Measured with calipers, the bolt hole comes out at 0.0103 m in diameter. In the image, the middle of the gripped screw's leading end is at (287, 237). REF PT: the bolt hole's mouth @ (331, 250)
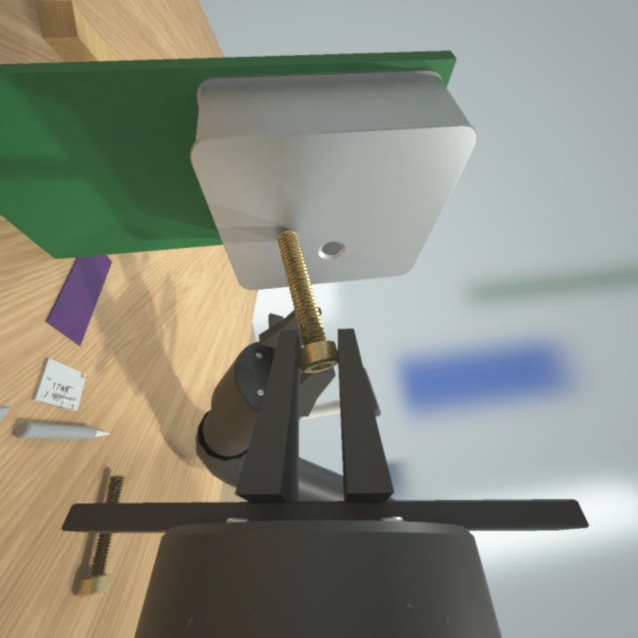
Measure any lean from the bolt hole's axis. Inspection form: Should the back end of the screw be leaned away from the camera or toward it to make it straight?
The back end should be leaned 5° toward the camera.
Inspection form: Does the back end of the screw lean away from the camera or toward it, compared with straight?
The back end leans 5° away from the camera.
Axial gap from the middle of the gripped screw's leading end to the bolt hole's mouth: 2 mm
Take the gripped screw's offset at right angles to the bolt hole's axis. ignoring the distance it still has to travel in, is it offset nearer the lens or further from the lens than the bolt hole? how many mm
nearer the lens, 16 mm
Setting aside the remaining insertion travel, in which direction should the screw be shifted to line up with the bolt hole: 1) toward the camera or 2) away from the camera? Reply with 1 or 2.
2
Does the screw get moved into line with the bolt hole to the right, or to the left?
right
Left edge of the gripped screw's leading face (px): (277, 239)
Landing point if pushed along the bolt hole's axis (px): (286, 234)
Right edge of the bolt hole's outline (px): (341, 248)
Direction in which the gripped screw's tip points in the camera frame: [-0.25, -0.89, 0.38]
